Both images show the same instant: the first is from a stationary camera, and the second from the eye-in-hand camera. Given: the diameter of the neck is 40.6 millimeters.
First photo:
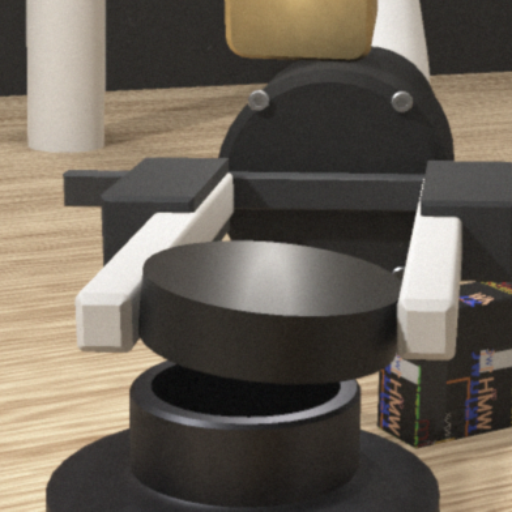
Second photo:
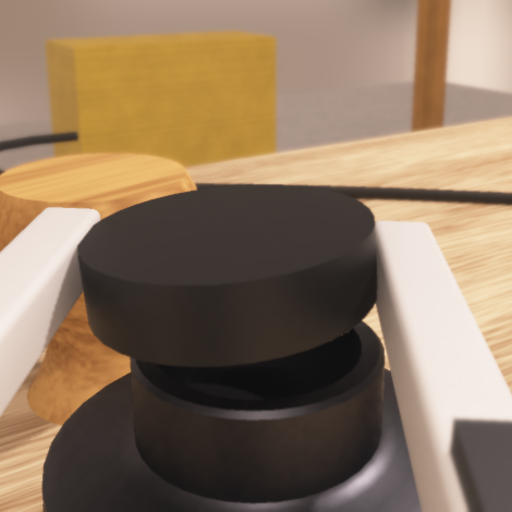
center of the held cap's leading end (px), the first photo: (268, 340)
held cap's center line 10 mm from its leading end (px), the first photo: (273, 285)
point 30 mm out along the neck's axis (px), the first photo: (248, 217)
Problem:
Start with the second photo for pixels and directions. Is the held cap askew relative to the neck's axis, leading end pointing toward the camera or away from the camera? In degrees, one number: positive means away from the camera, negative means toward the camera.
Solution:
0
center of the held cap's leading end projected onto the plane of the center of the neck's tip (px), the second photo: (235, 343)
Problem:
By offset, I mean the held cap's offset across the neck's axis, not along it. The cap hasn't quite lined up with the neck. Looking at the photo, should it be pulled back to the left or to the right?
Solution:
It should be pulled back to the right.
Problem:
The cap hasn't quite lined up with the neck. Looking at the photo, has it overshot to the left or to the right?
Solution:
It has overshot to the left.
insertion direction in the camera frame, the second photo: [-0.01, 0.96, 0.28]
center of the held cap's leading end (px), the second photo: (234, 295)
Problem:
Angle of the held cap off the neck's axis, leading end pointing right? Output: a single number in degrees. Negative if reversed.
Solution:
4
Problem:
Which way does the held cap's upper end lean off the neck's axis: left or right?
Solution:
left
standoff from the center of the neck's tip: 8.3 mm
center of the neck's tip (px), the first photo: (246, 384)
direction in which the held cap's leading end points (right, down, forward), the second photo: [0.07, 0.96, 0.28]
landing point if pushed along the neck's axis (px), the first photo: (267, 385)
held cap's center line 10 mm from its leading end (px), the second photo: (228, 236)
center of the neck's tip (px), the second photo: (258, 343)
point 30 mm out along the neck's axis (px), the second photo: (257, 162)
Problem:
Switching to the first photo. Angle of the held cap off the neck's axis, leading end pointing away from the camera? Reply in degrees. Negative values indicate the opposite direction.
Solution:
1
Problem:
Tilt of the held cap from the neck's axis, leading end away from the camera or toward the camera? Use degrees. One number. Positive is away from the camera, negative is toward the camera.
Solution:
1
